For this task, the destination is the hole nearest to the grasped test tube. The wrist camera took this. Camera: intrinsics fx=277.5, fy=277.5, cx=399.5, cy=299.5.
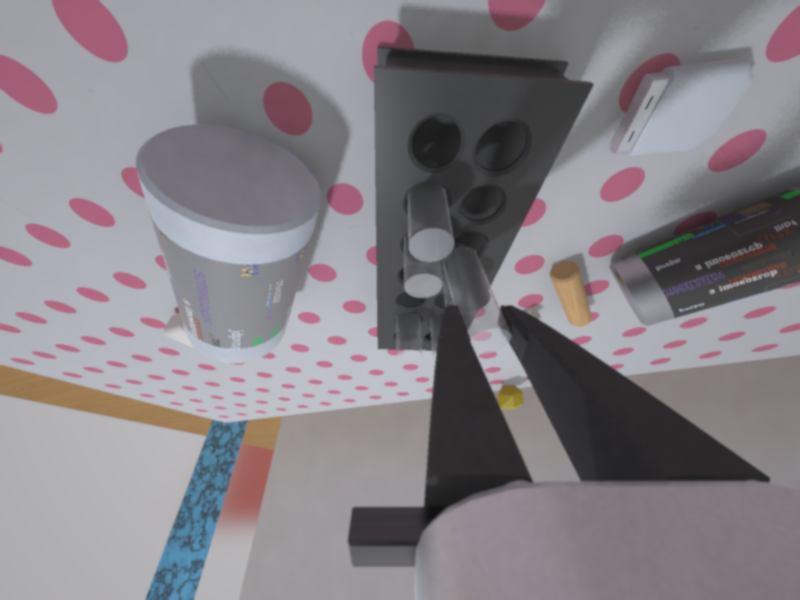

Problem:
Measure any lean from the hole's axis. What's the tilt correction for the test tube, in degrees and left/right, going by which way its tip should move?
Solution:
6.2° right

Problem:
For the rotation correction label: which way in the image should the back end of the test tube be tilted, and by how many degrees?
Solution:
Left, 6.2°

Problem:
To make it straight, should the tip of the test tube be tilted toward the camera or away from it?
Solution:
The tip should be tilted 4.8° toward the camera.

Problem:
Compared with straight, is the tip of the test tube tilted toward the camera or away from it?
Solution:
The tip is tilted 4.8° away from the camera.
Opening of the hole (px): (467, 247)
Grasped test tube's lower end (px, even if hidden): (459, 259)
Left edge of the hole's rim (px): (449, 251)
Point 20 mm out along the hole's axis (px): (473, 274)
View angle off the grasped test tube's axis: 42.1°
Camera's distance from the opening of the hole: 15.8 cm
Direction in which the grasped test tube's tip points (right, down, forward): [-0.08, -0.73, 0.68]

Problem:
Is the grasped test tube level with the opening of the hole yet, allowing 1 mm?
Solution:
No
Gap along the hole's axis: 8.9 mm
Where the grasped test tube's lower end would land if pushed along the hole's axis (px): (457, 247)
